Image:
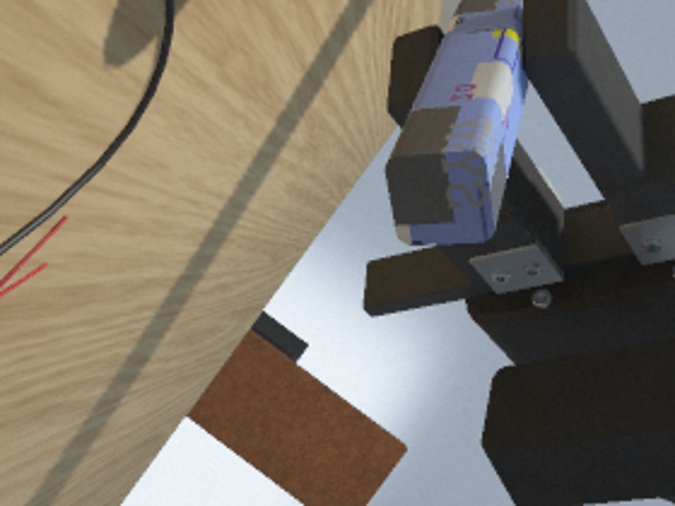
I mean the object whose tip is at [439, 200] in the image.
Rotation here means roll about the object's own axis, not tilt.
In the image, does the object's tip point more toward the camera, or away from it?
toward
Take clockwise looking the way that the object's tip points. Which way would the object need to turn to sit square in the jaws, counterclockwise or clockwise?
clockwise
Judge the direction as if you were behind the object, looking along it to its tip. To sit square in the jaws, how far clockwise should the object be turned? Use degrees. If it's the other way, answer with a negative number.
14
